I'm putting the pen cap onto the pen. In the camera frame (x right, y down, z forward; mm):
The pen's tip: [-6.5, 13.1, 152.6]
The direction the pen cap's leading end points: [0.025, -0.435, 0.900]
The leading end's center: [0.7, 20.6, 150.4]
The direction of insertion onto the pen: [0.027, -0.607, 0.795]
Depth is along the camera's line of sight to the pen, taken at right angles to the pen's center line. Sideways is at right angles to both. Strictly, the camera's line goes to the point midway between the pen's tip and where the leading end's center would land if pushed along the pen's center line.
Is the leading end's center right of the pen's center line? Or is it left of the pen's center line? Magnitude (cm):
Right, 0.76 cm
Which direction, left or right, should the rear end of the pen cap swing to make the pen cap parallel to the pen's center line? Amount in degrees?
Right, 1°
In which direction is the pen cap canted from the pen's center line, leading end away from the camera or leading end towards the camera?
Away
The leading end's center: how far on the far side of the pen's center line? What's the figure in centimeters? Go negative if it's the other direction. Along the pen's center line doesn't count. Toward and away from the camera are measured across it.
0.43
